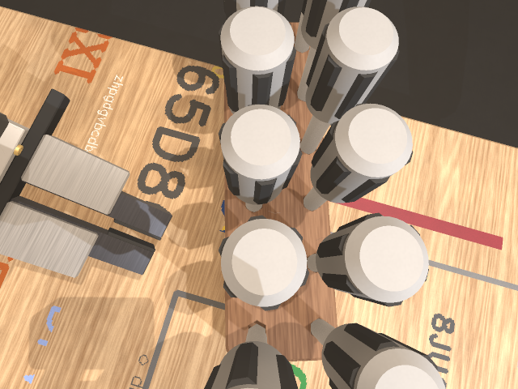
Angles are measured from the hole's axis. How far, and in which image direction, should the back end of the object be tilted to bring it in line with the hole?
2° to the right
